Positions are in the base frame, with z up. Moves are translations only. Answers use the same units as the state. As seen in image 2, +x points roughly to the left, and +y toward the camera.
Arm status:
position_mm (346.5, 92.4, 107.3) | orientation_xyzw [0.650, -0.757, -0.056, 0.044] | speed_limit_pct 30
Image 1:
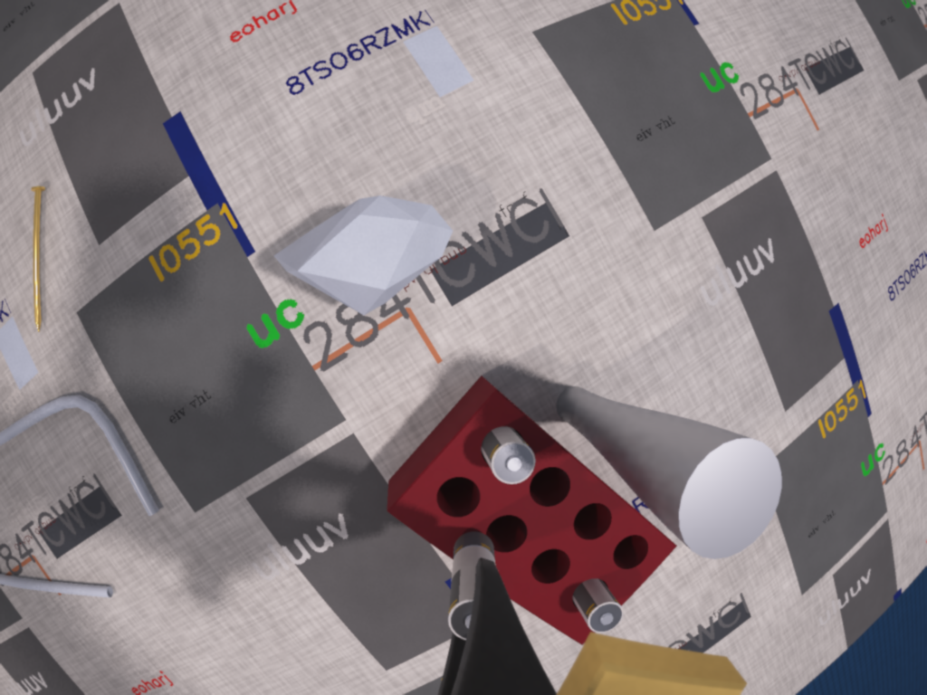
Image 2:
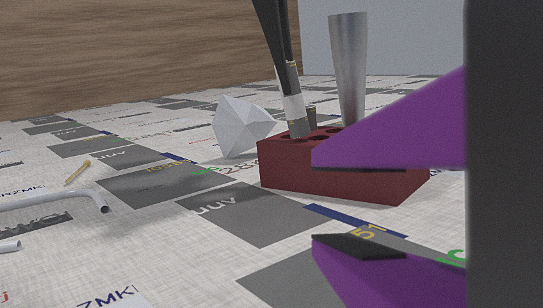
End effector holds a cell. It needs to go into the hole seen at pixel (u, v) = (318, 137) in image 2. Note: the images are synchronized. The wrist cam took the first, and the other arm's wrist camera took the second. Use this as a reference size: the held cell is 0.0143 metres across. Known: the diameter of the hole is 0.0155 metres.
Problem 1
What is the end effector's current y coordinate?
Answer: 92.4 mm
